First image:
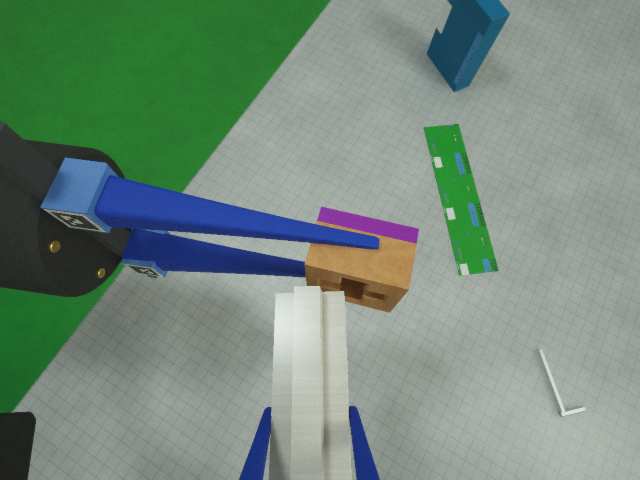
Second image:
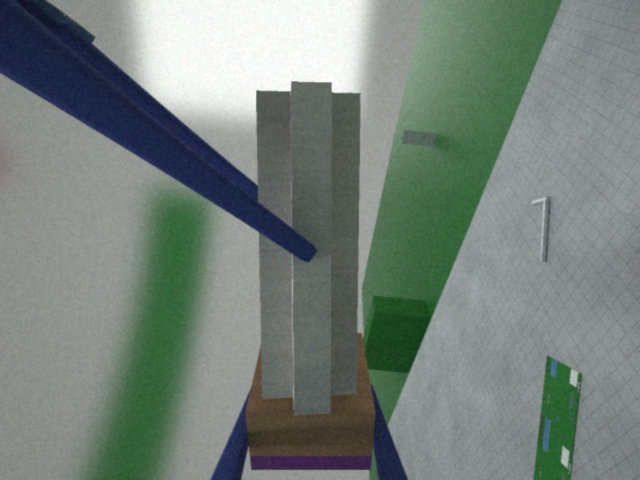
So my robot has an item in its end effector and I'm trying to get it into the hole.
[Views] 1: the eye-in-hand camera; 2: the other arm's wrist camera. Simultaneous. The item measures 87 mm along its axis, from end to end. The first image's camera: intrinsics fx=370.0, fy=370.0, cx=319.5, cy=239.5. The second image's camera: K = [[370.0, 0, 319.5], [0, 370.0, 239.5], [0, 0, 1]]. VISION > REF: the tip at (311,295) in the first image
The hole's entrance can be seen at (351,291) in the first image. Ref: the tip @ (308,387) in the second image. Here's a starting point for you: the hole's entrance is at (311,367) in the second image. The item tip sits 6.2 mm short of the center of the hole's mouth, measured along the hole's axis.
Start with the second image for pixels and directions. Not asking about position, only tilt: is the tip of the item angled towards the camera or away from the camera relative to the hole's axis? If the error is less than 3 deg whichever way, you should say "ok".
Towards

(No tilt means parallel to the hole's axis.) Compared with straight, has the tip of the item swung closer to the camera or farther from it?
closer

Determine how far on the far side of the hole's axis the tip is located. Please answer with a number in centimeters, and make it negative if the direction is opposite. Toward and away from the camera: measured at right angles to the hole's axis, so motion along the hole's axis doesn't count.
-1.6

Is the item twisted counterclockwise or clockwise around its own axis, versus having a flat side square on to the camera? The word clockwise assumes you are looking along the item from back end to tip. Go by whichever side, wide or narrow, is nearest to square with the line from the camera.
Counterclockwise

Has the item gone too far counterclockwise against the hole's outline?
Yes

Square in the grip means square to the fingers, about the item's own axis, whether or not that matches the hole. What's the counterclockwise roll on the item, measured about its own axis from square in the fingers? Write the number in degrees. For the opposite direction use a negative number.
+6

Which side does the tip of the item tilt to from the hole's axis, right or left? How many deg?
Left, 1 deg
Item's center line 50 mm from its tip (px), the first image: (311,427)
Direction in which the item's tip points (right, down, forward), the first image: [-0.01, -0.92, 0.39]
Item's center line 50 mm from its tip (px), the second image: (308,228)
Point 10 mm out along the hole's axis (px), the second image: (311,344)
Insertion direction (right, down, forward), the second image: [0.00, 0.93, 0.38]
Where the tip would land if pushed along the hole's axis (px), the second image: (309,402)
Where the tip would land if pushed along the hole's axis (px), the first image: (314,281)
